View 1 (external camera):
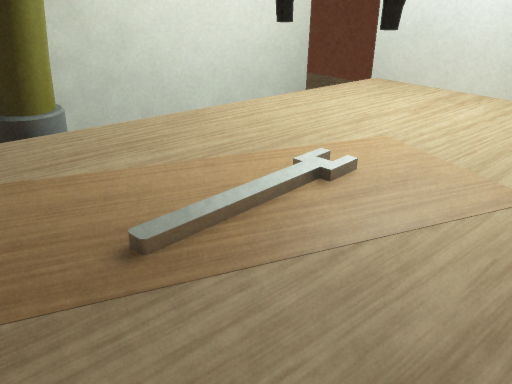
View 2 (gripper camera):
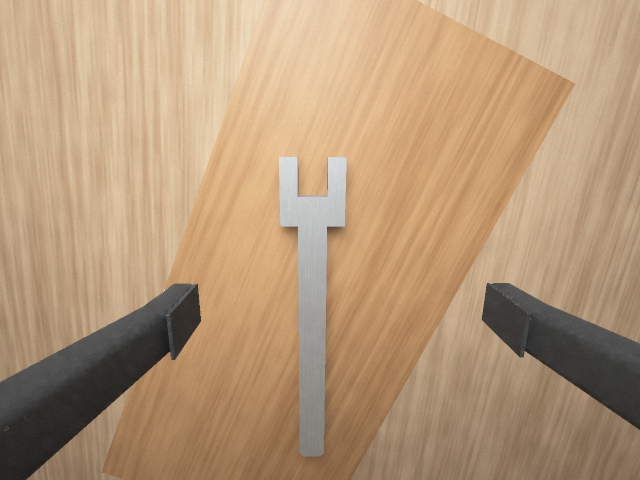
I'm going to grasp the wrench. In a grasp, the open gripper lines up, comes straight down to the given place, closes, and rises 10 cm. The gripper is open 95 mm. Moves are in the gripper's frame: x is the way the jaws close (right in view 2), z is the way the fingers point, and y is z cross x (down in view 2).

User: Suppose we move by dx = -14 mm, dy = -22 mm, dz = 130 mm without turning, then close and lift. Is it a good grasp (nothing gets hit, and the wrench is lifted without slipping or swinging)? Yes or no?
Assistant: No
